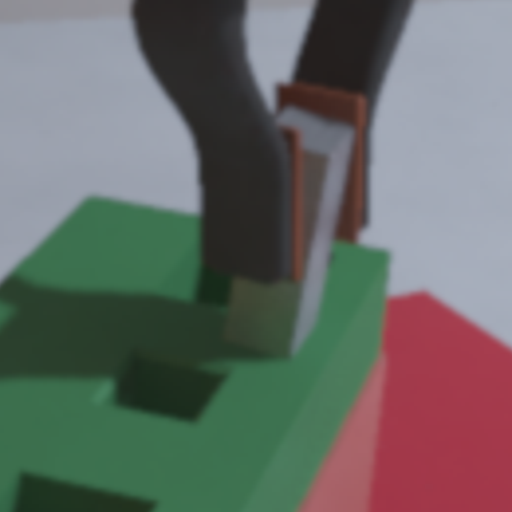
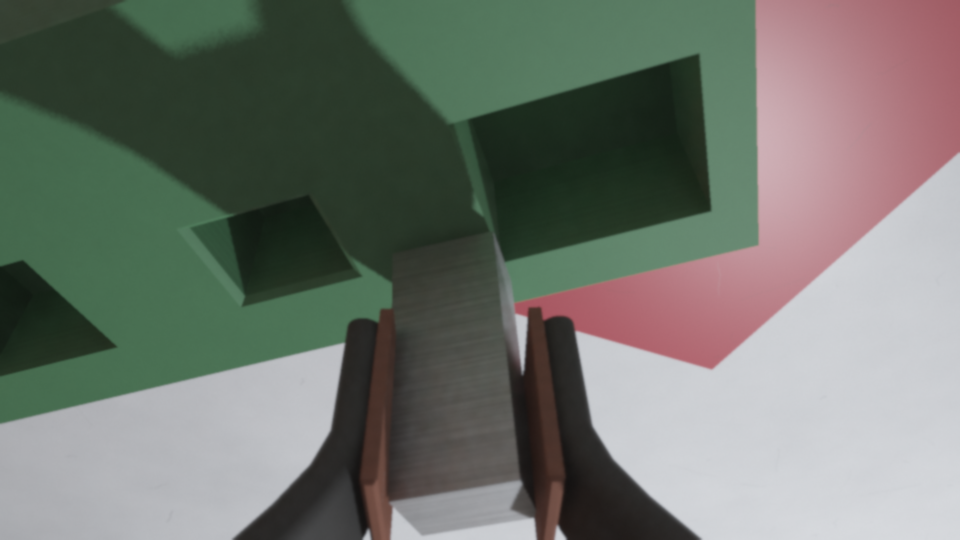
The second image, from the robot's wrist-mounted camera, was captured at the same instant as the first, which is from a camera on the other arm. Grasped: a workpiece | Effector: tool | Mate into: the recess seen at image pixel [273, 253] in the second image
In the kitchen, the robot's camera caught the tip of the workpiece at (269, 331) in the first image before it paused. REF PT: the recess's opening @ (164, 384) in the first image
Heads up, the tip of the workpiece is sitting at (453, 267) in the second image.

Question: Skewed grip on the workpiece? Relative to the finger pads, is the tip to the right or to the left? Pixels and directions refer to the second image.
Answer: Left
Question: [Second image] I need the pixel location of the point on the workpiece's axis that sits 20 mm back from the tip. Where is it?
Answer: (460, 384)
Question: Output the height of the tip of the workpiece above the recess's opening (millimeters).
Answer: 0.7 mm
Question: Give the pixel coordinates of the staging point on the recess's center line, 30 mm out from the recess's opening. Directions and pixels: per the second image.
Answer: (231, 435)
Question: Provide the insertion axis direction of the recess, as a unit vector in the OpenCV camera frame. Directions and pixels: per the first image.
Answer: [-0.08, 0.91, 0.41]
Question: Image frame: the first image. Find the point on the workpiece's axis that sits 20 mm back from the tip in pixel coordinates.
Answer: (290, 224)
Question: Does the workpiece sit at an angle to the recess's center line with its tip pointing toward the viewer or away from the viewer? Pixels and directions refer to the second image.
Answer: Toward
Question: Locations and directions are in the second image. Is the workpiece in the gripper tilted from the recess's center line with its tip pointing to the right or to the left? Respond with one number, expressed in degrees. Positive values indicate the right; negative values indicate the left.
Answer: -2
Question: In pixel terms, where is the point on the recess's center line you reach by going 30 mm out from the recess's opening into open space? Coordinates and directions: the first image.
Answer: (176, 208)
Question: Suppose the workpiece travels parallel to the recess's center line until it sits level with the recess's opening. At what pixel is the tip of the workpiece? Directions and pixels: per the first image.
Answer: (269, 335)
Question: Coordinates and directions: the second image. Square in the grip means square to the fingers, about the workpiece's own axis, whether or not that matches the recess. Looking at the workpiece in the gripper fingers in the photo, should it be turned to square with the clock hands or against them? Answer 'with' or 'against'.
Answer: with
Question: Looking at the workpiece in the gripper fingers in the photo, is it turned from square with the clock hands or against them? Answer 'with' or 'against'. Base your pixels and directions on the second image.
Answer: against
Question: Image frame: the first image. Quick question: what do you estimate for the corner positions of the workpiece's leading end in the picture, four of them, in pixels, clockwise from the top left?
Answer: (250, 303), (315, 323), (290, 360), (222, 339)
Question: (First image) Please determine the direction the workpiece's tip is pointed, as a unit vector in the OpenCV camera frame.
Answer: [-0.16, 0.88, 0.44]
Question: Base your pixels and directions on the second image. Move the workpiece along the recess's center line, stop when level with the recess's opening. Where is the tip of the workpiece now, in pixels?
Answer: (453, 263)
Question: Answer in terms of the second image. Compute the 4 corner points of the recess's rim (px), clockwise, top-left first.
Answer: (187, 232), (307, 199), (353, 273), (243, 301)
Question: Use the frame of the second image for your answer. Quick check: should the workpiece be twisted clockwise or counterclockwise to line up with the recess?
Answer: counterclockwise
